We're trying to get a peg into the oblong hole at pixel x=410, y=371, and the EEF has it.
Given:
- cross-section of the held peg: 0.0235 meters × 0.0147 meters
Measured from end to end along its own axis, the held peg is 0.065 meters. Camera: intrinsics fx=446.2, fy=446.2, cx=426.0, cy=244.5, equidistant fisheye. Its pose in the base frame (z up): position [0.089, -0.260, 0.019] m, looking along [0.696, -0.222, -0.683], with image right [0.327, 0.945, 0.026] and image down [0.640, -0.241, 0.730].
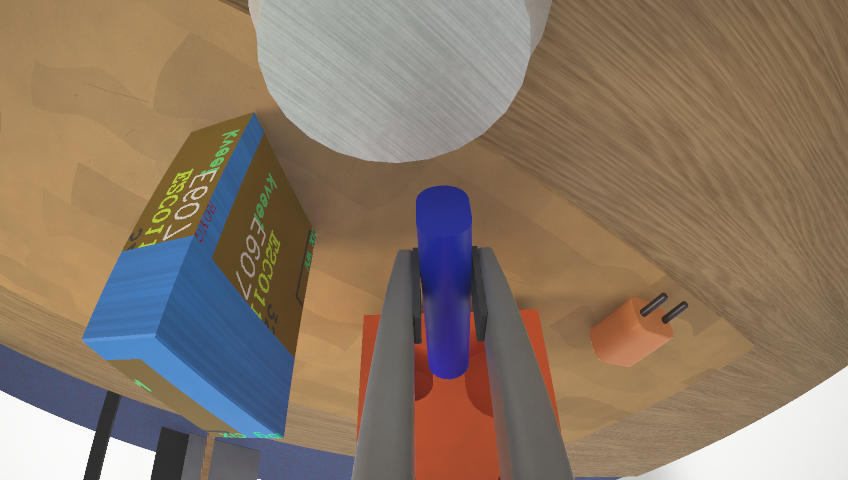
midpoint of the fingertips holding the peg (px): (444, 260)
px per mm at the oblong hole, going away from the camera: 2.2

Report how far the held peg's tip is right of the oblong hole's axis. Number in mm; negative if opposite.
14.5

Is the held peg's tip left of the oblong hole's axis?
no

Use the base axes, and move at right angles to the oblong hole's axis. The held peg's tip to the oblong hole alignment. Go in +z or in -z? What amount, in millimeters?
-z, 2.5 mm
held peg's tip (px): (448, 352)

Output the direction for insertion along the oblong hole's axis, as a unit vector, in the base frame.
[0.95, -0.31, 0.00]

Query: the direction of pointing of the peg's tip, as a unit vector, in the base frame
[0.95, -0.28, 0.11]
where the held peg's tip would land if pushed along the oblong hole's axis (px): (446, 376)
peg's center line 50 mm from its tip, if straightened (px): (452, 264)
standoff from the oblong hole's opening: 19.8 mm
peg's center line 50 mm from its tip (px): (444, 250)

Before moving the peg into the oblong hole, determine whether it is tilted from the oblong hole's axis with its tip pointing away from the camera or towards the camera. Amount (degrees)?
towards, 6.4°

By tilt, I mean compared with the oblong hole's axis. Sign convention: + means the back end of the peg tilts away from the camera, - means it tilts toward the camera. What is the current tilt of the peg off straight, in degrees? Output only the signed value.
+6.4

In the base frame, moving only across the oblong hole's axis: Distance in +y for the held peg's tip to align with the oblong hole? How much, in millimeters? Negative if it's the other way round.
-13.7

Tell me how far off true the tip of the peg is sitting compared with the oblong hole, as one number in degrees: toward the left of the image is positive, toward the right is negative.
-2.2°

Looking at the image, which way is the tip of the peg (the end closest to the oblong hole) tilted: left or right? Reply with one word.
right

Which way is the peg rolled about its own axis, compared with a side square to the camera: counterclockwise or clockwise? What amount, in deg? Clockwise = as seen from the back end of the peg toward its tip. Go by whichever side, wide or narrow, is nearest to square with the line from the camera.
counterclockwise, 1.6°

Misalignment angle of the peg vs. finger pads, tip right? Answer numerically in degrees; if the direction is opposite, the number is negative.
2.2
